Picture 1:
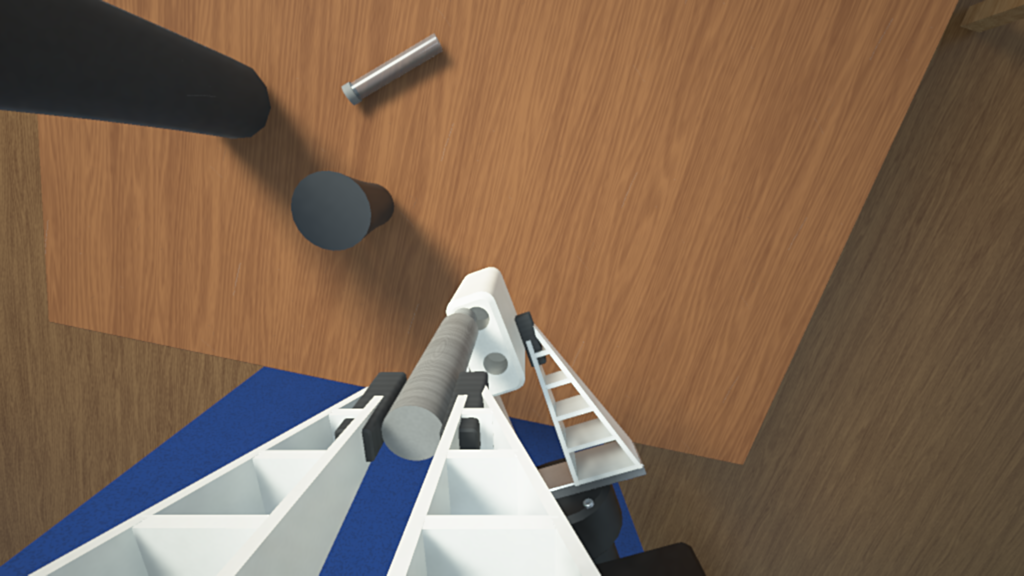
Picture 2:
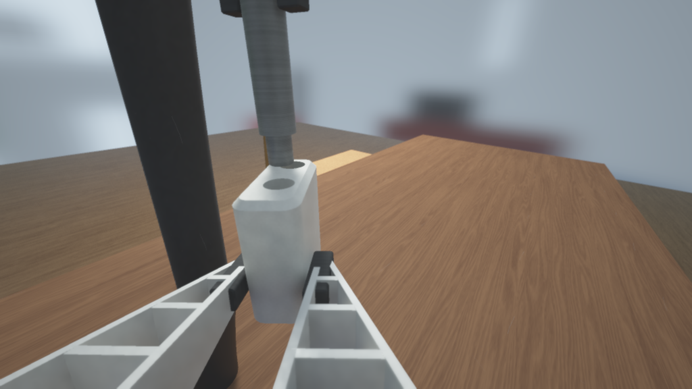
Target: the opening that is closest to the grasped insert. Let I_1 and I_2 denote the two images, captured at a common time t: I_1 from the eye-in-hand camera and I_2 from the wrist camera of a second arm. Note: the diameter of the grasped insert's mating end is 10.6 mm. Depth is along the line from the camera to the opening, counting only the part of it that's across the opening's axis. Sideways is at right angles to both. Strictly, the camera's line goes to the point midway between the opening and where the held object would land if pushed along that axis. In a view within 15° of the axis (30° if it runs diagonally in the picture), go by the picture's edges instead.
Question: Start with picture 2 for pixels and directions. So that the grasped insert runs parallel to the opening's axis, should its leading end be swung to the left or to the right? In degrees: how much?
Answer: left, 1 deg
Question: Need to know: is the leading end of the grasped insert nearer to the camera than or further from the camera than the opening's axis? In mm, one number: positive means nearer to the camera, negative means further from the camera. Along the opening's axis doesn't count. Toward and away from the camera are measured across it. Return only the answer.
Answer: -2.8
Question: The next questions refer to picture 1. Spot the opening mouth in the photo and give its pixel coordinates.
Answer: x=476, y=318
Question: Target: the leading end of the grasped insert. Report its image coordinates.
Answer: x=464, y=319
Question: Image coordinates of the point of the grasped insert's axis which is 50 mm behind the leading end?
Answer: x=438, y=378
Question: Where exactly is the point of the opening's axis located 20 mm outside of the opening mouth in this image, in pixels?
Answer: x=470, y=337
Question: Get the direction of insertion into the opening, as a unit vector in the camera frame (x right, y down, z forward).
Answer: [0.03, -0.27, 0.96]
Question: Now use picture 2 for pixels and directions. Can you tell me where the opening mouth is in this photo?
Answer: x=292, y=164
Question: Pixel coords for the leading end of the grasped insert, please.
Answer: x=281, y=163
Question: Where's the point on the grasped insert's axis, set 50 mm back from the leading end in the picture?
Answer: x=265, y=27
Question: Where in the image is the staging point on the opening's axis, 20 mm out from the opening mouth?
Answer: x=287, y=116
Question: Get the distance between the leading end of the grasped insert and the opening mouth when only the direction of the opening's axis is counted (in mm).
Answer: 0.2 mm
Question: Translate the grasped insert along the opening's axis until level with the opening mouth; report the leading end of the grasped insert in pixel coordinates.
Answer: x=281, y=163
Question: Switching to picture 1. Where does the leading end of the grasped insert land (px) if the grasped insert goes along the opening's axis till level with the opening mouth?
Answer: x=464, y=319
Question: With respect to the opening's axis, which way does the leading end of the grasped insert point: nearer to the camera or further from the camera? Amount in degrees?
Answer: 0 deg
